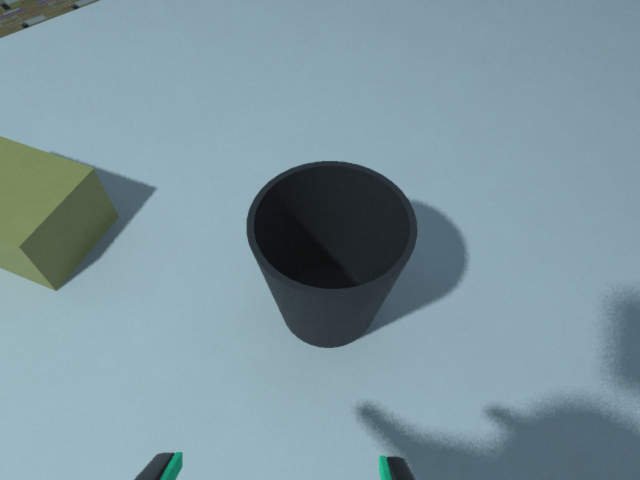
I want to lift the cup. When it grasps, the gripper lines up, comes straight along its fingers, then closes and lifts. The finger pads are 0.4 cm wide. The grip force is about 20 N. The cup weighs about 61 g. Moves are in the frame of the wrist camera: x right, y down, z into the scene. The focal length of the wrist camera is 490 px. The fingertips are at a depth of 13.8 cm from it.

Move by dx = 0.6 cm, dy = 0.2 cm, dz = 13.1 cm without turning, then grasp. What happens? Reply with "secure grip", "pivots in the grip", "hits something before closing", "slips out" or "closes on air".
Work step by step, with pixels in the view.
Open fingertips: [260, 355] and [361, 357]
Their height above the table: 0.8 cm
Way in: clear.
Between the pads: nothing. They close 0.7 cm to the side of it.
Answer: closes on air
